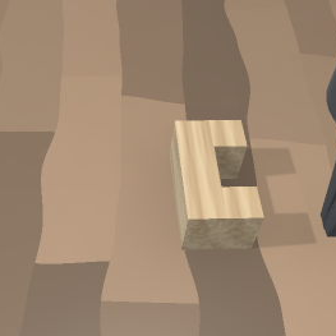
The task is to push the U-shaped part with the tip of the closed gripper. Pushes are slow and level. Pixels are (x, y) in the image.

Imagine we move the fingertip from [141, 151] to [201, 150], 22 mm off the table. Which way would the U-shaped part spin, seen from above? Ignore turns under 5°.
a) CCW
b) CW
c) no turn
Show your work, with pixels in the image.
In the image, it goes mostly right.
The center of mass is at [207, 182]. Projected to the push's height, it's at [209, 176].
The push's line passes above the center of mass.
Pushing right, above the center of mass, turns it clockwise.
Answer: b
